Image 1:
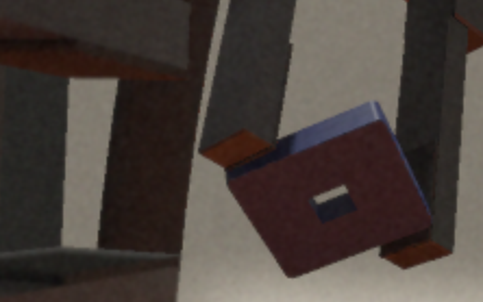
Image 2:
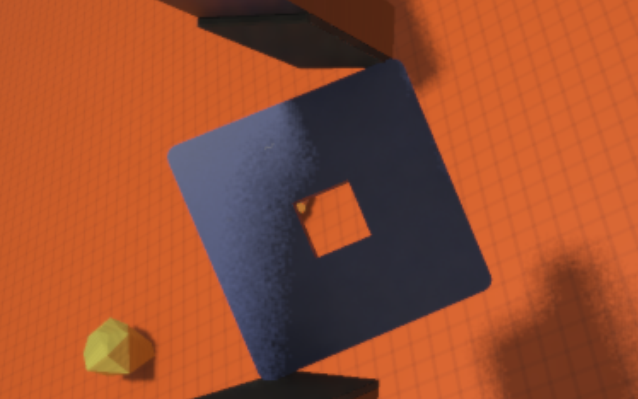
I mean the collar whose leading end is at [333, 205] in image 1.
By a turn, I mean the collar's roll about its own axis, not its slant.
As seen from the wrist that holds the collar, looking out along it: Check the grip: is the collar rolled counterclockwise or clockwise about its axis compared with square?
counterclockwise
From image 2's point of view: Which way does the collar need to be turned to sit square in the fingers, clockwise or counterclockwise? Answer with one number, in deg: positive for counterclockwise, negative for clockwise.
-25.2
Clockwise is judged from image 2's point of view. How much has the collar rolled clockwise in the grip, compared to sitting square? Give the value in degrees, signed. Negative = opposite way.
-25.2
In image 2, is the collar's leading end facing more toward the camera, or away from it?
away
